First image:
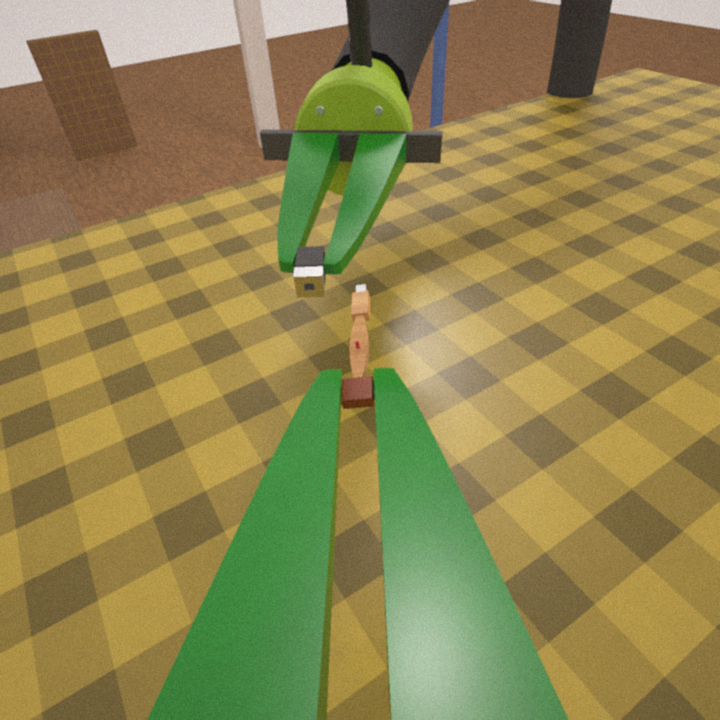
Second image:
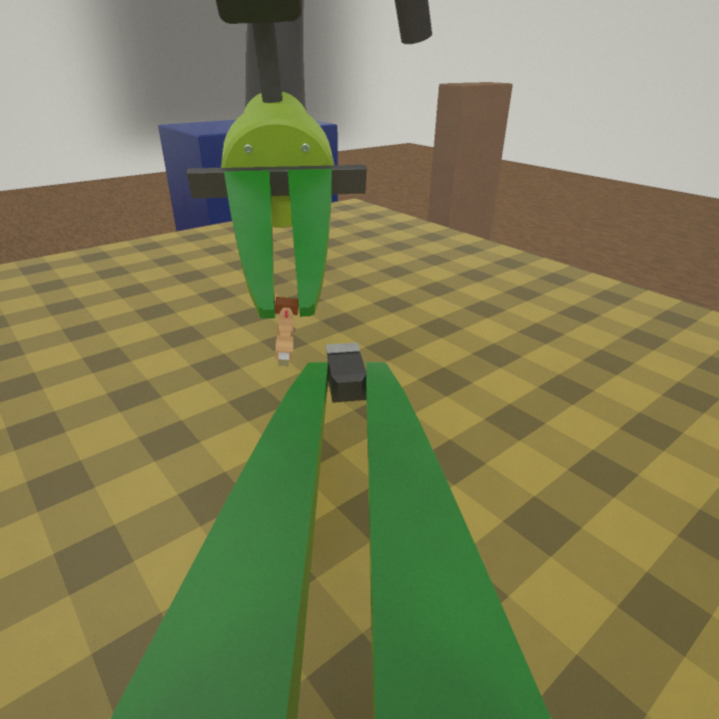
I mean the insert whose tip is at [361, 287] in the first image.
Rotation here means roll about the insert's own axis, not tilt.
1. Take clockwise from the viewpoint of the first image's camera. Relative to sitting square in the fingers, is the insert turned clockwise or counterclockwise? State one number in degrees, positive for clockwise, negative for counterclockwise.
-8.1
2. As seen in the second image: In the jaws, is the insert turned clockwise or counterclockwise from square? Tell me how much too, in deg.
Clockwise, 8.1°
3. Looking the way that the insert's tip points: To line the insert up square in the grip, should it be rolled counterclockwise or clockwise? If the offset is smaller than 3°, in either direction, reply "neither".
Clockwise
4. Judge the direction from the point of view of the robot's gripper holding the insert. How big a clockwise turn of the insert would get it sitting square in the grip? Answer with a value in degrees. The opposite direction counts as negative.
8.1
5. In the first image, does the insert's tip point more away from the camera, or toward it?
Away
